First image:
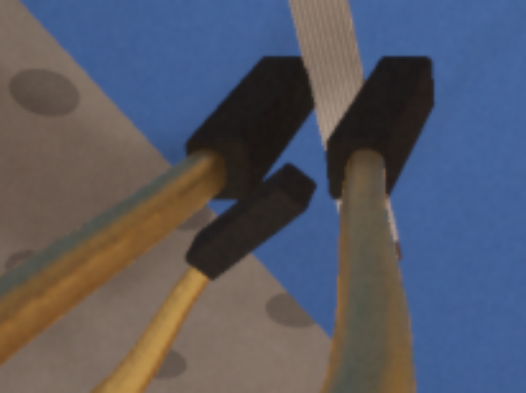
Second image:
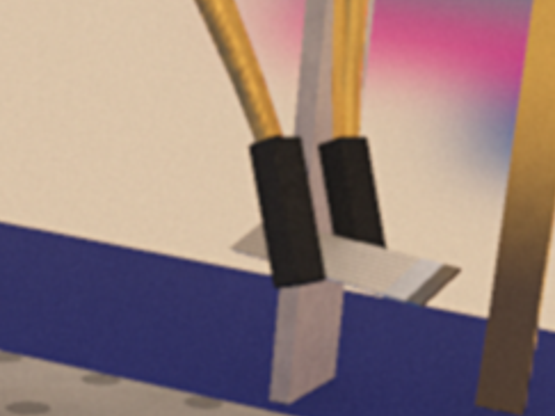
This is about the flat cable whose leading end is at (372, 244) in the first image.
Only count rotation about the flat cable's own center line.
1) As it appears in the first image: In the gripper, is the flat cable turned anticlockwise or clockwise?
clockwise
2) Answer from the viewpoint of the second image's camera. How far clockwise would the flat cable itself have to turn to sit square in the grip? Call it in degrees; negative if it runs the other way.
+31.2
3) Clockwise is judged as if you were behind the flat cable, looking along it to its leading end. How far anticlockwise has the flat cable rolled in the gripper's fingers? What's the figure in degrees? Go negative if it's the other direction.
-31.2
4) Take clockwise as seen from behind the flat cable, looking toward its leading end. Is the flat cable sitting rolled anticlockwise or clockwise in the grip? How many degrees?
clockwise, 31.2°
